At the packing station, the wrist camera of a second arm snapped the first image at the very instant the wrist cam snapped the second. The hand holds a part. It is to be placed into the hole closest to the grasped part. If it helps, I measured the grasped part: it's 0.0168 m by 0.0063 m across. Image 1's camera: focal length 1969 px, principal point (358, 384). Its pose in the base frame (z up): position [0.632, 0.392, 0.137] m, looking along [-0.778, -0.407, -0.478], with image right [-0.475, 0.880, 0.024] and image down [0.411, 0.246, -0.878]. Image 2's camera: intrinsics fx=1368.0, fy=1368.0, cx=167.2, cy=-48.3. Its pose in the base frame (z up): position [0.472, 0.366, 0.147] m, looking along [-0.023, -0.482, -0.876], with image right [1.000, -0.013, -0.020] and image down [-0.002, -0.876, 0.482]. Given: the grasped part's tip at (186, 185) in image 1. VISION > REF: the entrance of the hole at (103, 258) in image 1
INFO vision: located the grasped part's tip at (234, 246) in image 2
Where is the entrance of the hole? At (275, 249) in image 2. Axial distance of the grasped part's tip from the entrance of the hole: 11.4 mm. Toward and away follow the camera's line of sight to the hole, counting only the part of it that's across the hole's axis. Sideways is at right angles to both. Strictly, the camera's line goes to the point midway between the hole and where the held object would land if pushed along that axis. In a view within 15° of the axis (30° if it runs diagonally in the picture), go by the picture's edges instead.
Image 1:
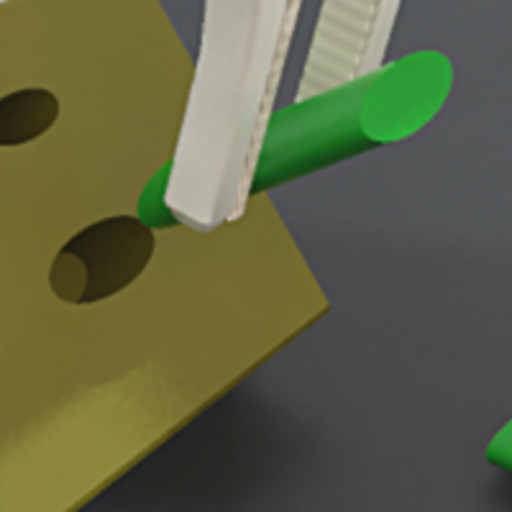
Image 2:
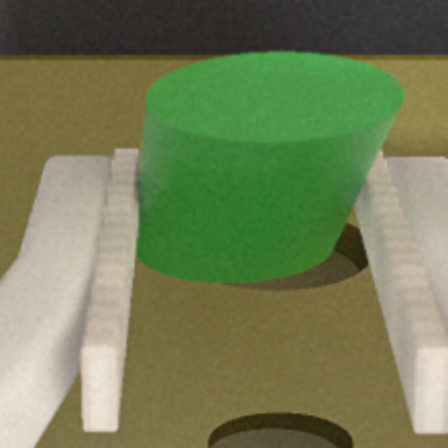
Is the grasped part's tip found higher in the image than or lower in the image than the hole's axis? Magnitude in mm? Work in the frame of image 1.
Higher, 2.7 mm

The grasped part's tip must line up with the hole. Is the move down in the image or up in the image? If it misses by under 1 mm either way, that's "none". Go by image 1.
Down

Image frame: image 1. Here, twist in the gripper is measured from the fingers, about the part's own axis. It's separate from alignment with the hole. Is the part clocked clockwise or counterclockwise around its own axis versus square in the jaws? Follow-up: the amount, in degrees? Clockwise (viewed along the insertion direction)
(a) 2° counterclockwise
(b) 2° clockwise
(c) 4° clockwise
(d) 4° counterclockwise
d

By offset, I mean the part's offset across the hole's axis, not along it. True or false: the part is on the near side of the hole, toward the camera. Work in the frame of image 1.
False

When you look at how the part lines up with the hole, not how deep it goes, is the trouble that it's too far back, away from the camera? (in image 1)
Yes

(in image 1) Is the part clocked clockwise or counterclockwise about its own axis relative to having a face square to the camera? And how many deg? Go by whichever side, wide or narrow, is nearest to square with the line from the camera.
Counterclockwise, 9°

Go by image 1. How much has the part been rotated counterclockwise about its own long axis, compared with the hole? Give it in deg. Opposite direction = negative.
3

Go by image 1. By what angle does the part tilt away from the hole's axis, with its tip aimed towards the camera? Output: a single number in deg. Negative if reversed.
-4

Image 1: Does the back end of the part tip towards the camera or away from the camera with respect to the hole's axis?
Towards
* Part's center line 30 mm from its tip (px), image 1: (405, 96)
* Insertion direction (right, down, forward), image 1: [-0.73, 0.30, 0.61]
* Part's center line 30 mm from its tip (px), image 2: (275, 97)
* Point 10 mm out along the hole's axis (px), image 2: (281, 220)
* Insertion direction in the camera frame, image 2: [0.02, 0.44, 0.90]
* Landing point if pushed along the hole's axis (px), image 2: (231, 277)
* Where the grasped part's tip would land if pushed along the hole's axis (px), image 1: (113, 224)
